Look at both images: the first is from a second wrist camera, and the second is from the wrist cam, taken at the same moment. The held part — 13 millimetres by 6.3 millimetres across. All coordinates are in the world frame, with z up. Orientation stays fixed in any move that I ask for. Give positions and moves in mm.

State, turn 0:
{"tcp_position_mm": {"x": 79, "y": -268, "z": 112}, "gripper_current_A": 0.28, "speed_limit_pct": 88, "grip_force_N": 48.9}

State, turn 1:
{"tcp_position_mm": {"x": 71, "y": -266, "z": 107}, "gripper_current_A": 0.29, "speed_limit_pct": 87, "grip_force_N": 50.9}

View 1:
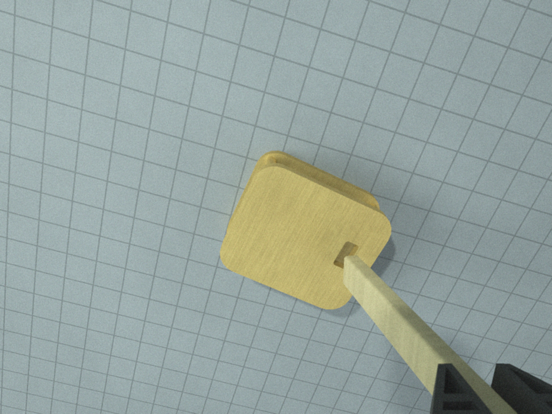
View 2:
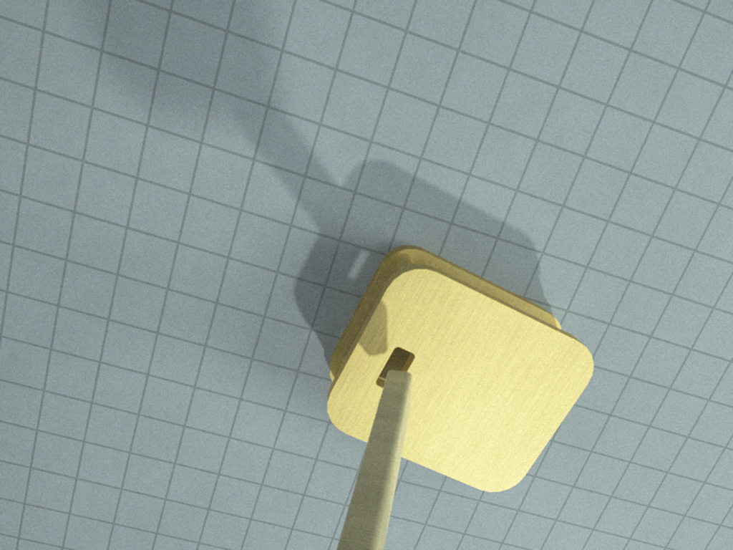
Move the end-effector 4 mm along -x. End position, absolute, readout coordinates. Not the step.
{"x": 67, "y": -266, "z": 107}
